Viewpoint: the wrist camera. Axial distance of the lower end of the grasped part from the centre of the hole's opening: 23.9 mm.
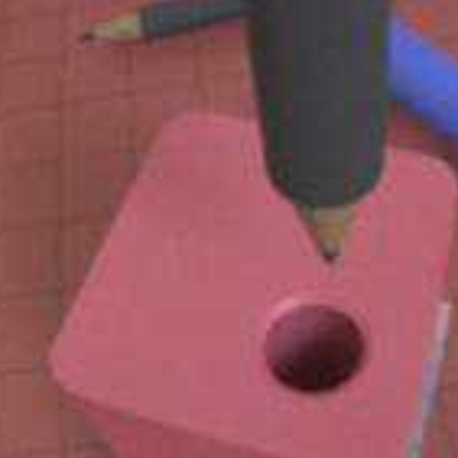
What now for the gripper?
Swing the grasped part's upper end 2.4 degrees away from the viewer, pivoting on its bottom. Move the grasped part 4 mm to the left and 2 mm toward the viewer. Then push it straight in.
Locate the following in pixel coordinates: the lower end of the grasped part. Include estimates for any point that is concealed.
[329, 260]
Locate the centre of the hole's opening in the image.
[313, 344]
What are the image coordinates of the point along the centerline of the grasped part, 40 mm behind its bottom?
[320, 77]
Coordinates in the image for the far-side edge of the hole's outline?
[309, 300]
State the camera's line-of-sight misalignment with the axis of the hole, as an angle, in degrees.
25.4 degrees
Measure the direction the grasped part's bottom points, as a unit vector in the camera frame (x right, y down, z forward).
[0.04, 0.67, 0.74]
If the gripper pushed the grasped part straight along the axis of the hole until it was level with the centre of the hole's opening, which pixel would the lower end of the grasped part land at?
[334, 332]
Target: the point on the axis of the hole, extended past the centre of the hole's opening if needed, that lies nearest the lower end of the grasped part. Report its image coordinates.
[304, 272]
